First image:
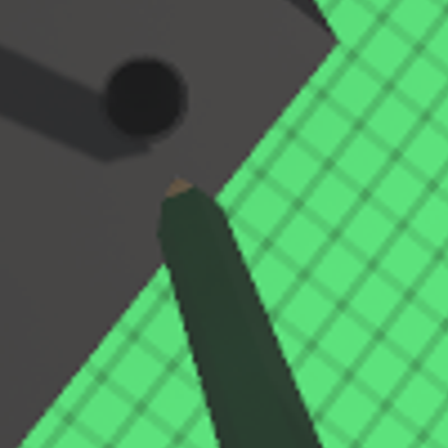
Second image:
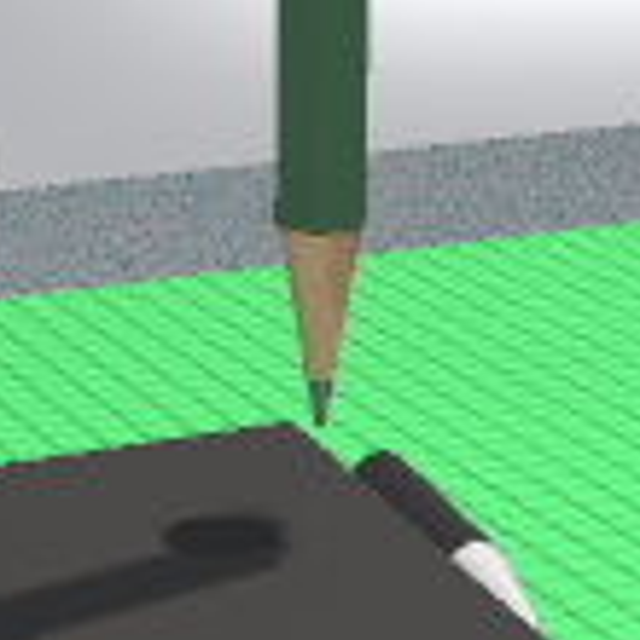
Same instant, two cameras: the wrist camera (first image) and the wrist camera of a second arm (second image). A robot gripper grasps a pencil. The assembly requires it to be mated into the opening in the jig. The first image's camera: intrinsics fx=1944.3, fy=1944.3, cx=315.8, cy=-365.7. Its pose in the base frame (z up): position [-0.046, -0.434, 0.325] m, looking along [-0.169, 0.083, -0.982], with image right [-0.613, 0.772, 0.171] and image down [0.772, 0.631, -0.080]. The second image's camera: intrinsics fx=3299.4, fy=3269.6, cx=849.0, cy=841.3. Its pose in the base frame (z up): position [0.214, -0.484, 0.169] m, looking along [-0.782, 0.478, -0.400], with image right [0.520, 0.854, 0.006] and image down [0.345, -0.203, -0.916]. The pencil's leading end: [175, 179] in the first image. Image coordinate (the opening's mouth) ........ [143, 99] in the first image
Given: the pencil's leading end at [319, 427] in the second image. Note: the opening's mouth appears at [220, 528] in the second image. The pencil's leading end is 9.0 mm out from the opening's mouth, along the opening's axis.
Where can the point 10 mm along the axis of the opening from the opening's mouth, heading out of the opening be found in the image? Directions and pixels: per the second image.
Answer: [216, 413]

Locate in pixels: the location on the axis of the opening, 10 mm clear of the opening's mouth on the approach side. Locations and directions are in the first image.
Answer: [145, 120]

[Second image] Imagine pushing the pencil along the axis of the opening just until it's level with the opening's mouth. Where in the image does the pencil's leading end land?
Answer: [321, 530]

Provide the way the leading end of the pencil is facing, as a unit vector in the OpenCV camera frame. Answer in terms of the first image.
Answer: [-0.17, 0.01, 0.99]

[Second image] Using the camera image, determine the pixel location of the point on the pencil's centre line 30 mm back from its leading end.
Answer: [322, 52]

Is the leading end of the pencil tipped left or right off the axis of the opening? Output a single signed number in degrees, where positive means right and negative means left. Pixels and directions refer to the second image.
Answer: -2

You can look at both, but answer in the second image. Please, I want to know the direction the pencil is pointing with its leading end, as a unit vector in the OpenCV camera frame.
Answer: [-0.08, 0.90, 0.43]

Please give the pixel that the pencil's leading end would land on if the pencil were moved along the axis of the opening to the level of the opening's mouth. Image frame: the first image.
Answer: [172, 158]

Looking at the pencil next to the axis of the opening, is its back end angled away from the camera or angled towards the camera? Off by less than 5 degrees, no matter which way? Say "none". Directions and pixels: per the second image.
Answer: none

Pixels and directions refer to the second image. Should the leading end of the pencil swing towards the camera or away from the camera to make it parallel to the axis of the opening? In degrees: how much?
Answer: away, 3 degrees

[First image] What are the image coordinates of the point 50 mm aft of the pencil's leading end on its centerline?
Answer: [227, 327]

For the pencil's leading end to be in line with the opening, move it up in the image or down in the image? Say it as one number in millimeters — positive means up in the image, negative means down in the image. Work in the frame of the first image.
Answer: 7.2

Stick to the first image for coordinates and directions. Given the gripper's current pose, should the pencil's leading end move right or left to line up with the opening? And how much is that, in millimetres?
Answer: left, 3.5 mm
